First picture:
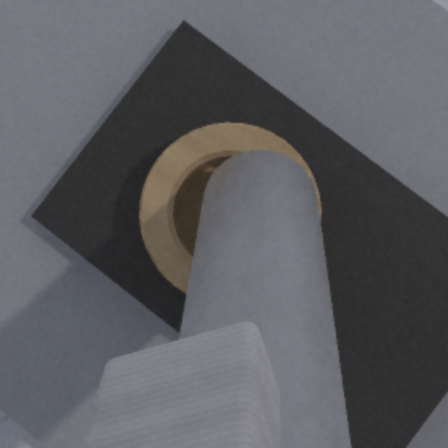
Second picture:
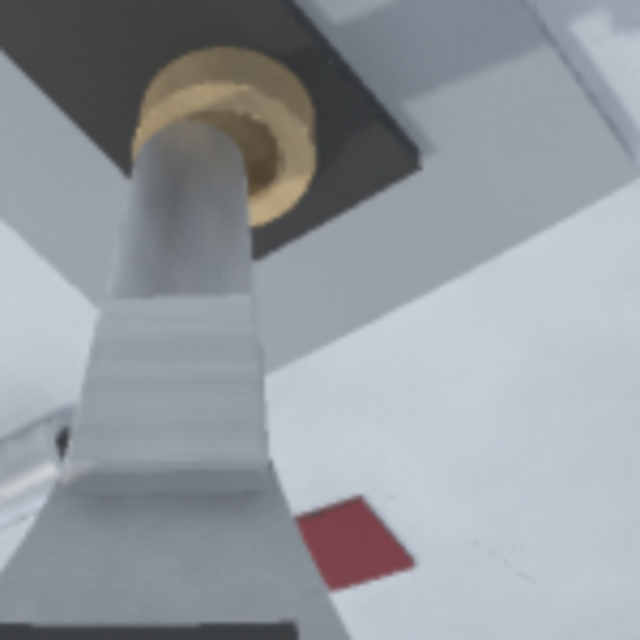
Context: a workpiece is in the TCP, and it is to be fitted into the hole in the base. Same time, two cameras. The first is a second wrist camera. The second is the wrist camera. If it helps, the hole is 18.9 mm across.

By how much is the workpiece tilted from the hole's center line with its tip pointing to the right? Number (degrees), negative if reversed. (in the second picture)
-2

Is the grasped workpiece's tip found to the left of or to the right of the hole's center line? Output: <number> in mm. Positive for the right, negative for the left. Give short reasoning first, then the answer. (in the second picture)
Tip at (189, 175), hole at (223, 160)
Gap along the axis ≈ 5.1 mm
Pushed straight in, it lands at (192, 157)
Its miss has a component of 31.7 px to the left
Scale that way ≈ 6.03 px/mm
Offset = 31.7 / 6.03 = 5.3 mm
=> -5.3

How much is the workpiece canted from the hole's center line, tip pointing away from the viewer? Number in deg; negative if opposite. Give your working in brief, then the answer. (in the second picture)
Tip at (189, 175)
30 mm back along its center line: (185, 237)
If it were straight, that would be at (172, 300)
The difference has a component of 55.4 px toward the viewer
At about 5.26 px/mm, that's 55.4 / 5.26 = 10.5 mm
Its tail end leans asin(10.5 / 30) = 20° that way, so its tip points away from the viewer
=> +20

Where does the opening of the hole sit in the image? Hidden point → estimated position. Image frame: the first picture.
(229, 212)

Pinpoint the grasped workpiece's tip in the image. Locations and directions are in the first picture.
(260, 205)

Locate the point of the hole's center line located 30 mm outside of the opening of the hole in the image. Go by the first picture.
(218, 199)

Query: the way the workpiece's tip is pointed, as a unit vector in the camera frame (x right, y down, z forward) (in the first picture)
[0.05, -0.22, 0.97]

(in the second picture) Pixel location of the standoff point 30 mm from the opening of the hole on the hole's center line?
(210, 280)

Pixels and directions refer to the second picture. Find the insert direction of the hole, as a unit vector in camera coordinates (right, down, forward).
[0.11, -0.54, 0.83]

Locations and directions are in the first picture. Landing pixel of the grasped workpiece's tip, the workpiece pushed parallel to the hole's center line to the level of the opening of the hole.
(261, 207)
